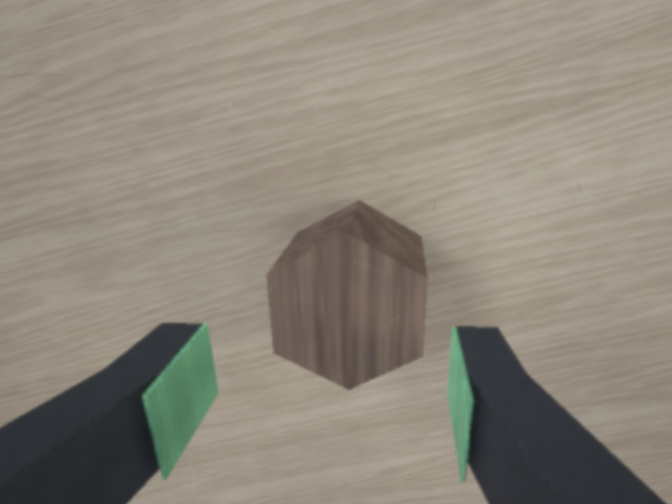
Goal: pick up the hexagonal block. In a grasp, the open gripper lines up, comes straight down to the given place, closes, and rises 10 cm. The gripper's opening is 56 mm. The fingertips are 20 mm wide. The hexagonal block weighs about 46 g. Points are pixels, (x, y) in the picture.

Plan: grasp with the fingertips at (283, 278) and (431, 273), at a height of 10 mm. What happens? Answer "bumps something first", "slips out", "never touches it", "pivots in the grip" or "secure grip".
secure grip
